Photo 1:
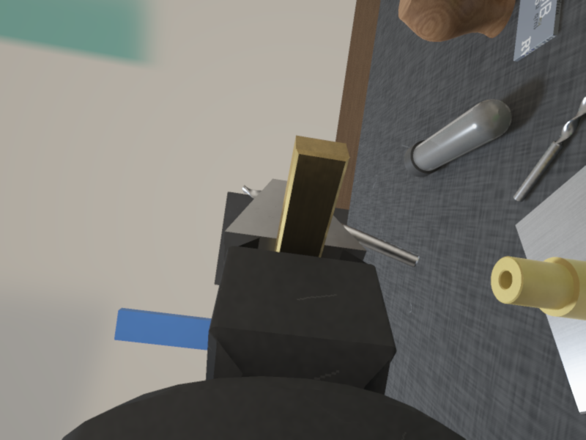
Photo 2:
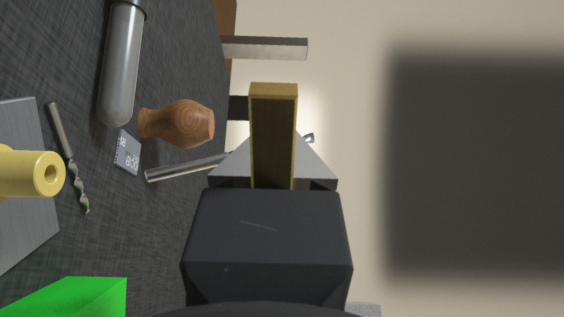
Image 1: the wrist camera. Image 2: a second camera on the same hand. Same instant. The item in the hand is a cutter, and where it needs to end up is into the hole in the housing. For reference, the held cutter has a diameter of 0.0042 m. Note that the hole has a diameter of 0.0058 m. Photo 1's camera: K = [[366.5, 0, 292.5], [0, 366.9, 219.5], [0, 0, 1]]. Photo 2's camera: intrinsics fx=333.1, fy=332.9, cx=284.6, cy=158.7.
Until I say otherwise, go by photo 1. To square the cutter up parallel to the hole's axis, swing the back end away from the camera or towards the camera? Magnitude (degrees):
Towards, 20.0°

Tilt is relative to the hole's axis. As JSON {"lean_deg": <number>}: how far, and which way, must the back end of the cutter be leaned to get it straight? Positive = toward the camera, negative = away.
{"lean_deg": 20.0}

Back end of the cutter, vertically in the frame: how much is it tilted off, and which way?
15.8°, up

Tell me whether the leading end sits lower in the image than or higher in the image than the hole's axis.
Higher

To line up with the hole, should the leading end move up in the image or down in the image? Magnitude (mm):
Down, 1.7 mm

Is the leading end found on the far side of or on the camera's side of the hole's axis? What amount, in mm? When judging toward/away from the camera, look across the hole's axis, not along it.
Far side, 0.3 mm
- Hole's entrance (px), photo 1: (505, 279)
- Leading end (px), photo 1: (417, 261)
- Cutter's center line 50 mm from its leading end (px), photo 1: (276, 202)
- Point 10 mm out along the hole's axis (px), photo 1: (475, 275)
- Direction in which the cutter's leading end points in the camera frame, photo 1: [0.89, 0.38, -0.26]
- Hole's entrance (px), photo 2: (51, 174)
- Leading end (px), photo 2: (145, 176)
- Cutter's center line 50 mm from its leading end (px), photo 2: (284, 144)
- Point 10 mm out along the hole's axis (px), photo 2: (83, 175)
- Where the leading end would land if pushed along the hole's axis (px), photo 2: (55, 174)
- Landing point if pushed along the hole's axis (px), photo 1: (505, 274)

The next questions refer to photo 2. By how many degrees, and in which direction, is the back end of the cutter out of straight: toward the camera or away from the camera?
20.0°, away from the camera

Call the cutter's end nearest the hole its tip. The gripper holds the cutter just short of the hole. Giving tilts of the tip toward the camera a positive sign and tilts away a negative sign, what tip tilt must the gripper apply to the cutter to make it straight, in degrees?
-20.0°
